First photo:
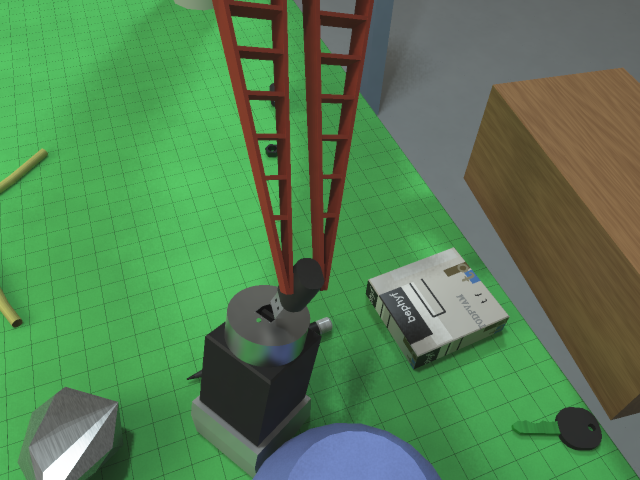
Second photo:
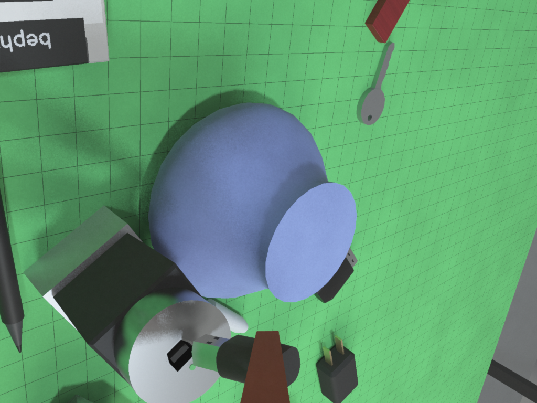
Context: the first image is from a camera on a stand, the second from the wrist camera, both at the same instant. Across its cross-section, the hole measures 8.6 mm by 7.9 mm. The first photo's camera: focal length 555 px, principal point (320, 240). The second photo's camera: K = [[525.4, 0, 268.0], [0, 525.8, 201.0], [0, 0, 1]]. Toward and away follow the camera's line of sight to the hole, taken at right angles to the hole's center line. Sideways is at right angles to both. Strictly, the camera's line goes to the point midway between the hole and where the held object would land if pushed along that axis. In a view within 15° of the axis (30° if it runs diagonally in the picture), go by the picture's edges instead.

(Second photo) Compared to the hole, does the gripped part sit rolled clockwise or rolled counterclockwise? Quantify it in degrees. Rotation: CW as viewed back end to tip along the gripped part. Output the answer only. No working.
33.0 degrees clockwise

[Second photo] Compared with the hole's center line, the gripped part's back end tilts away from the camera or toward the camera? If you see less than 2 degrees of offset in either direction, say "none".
Away

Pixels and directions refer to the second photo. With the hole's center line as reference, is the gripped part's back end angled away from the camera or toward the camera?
Away

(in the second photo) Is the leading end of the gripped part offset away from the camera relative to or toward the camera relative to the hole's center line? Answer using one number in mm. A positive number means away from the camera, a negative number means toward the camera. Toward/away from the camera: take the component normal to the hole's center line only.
+0.3

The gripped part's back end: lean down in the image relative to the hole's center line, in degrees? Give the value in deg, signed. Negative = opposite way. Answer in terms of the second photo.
-20.1

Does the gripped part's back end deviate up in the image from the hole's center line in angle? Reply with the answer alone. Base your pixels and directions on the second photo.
Yes

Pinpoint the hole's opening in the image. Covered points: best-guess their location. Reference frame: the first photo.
(269, 312)

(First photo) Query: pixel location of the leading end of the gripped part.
(280, 309)

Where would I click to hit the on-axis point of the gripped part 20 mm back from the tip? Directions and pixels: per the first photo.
(298, 287)

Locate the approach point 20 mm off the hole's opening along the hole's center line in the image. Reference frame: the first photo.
(275, 277)

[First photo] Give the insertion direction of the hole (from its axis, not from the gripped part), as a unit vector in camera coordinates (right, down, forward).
[-0.18, 0.78, 0.60]

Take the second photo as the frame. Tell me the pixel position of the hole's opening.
(180, 354)

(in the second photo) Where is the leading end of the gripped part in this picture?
(200, 348)

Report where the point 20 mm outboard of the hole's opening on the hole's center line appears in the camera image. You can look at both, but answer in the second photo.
(211, 383)

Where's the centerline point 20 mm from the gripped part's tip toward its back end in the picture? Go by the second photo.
(252, 360)

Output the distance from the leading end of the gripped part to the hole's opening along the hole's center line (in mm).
5.4

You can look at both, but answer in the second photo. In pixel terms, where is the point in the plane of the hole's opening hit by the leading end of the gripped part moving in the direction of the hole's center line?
(192, 341)

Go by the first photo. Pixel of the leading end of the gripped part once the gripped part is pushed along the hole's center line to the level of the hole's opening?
(278, 318)

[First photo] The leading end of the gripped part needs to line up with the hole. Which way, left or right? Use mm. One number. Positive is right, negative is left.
-4.4

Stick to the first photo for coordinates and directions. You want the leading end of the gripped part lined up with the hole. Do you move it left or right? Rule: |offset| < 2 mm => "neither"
Left
